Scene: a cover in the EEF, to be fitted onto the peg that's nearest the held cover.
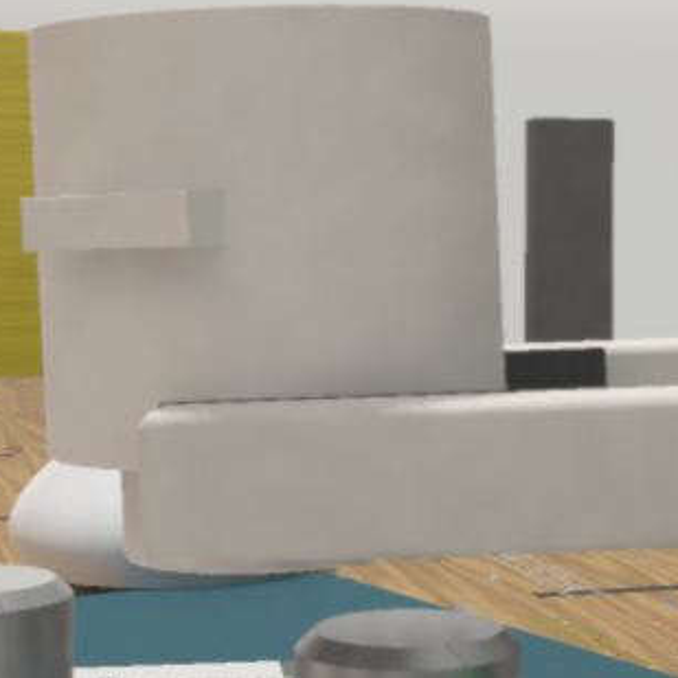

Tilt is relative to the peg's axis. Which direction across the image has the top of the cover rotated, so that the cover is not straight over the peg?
Left

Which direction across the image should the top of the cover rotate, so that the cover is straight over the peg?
Right

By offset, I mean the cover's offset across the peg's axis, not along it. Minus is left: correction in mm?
13.1 mm

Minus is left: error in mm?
-13.1 mm

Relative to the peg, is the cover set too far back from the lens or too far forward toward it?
Too far back from the lens, 4.5 mm.

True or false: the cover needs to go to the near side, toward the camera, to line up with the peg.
True
